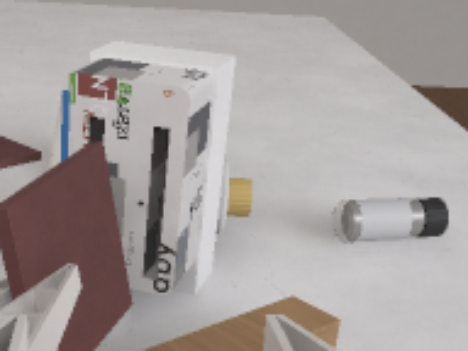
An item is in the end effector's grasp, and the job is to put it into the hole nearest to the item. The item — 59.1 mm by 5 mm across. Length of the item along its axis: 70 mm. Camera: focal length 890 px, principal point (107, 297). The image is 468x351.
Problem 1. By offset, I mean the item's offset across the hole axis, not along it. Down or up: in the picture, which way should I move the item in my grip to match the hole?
down

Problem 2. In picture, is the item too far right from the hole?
No

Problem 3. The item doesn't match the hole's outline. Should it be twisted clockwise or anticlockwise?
clockwise

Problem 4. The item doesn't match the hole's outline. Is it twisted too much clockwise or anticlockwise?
anticlockwise
